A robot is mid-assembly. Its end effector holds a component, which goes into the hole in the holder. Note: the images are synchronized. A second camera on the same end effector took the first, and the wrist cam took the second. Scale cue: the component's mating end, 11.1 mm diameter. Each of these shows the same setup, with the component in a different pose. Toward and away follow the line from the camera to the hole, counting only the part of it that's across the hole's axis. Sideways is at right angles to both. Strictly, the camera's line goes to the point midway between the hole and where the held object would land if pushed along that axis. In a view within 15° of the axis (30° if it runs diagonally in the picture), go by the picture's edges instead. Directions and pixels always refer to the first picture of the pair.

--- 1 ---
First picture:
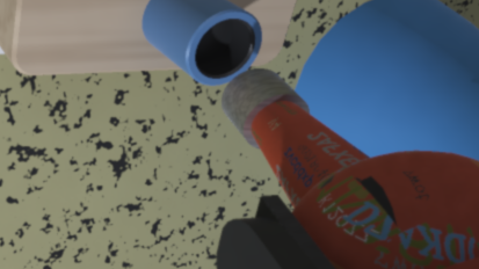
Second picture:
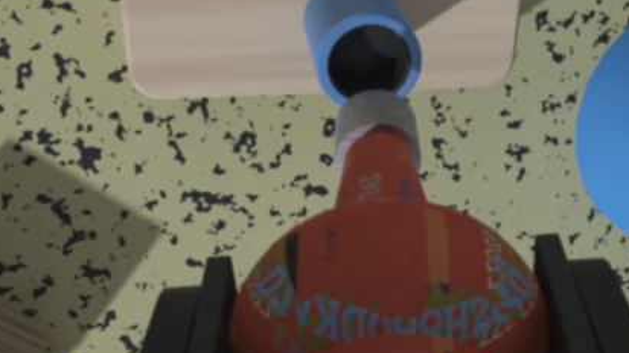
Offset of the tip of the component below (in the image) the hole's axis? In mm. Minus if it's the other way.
4
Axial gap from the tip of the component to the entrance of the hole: 11 mm

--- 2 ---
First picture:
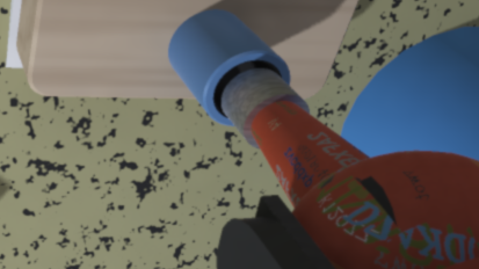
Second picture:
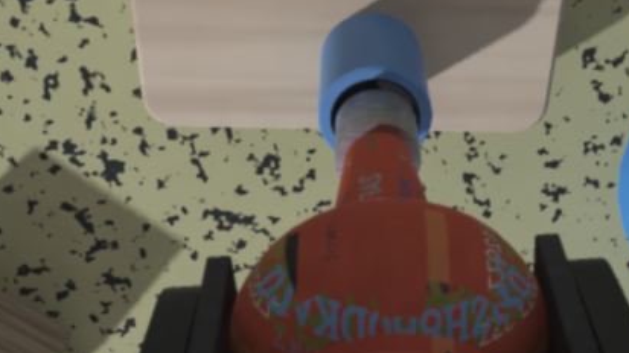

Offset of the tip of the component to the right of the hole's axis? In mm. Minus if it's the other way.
0

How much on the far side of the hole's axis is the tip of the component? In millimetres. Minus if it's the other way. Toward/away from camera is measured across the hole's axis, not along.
0
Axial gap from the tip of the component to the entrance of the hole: 1 mm

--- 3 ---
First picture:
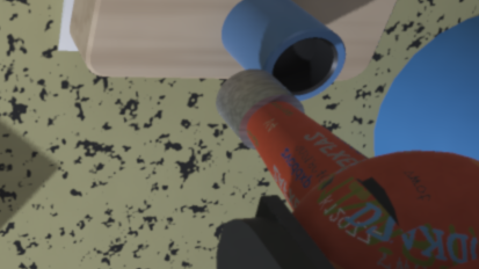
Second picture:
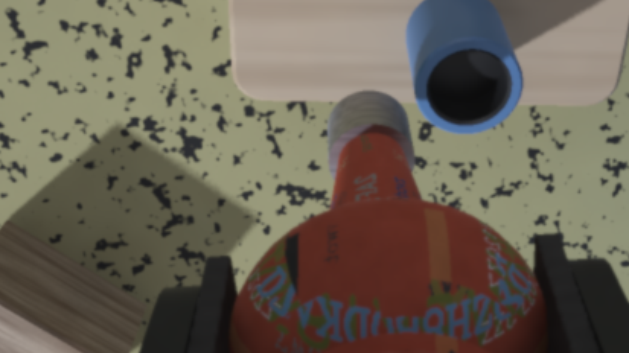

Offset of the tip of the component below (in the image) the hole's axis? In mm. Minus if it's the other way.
11

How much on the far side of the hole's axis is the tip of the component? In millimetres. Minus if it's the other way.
-11
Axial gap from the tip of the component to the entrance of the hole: 8 mm
